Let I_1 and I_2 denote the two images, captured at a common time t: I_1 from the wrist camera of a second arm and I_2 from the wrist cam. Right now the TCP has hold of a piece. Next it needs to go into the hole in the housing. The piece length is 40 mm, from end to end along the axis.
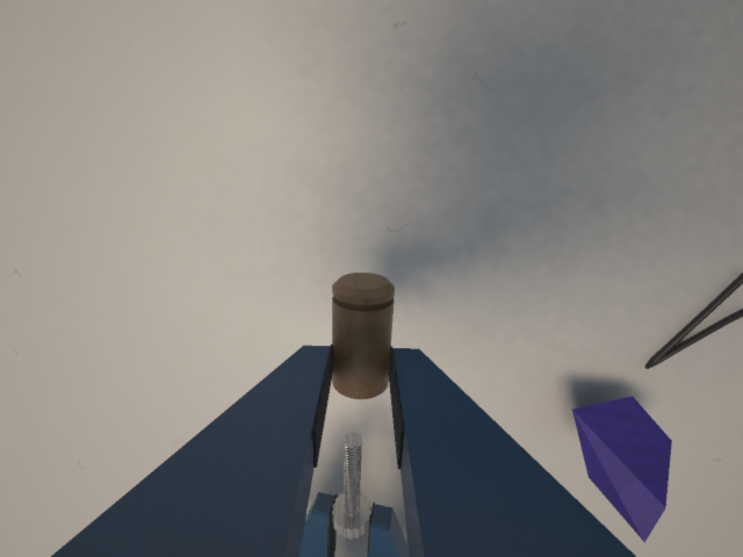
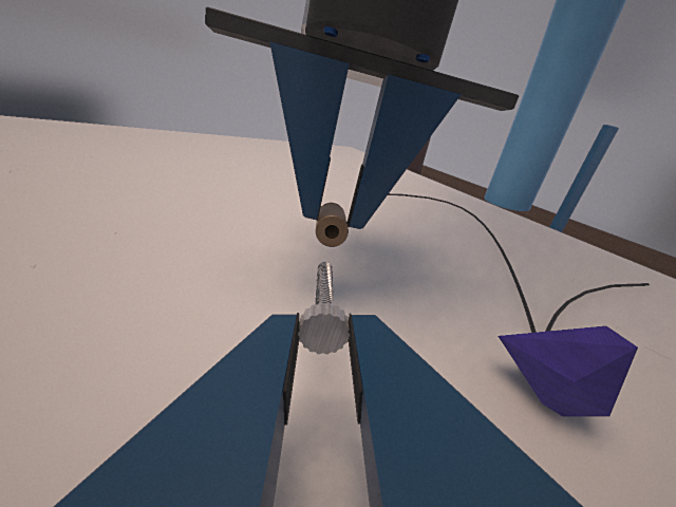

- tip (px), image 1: (352, 438)
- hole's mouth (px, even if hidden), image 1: (360, 381)
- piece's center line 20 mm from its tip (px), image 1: (352, 481)
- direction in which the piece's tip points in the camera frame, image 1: [0.03, -0.93, -0.38]
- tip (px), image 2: (324, 267)
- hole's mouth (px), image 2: (331, 231)
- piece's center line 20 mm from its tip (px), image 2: (324, 295)
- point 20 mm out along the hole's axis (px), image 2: (332, 246)
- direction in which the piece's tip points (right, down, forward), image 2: [-0.03, -0.42, 0.91]
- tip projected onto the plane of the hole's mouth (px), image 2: (325, 244)
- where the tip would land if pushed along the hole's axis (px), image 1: (354, 367)

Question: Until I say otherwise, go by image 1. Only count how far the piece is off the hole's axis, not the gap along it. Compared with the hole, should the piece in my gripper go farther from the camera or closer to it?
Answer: It should go closer to the camera.

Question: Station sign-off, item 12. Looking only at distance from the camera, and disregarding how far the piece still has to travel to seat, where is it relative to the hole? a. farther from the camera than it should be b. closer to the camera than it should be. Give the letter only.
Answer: a

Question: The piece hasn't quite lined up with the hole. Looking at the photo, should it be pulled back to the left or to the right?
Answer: It should be pulled back to the right.

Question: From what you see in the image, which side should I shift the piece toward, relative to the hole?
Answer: The right

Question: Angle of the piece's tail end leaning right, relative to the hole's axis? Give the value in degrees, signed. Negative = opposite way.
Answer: 1

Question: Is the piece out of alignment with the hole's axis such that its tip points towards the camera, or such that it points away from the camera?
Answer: towards

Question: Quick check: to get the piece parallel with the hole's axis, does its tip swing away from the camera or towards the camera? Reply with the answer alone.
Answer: away

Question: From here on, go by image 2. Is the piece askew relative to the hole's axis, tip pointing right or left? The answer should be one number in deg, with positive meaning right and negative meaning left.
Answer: 0
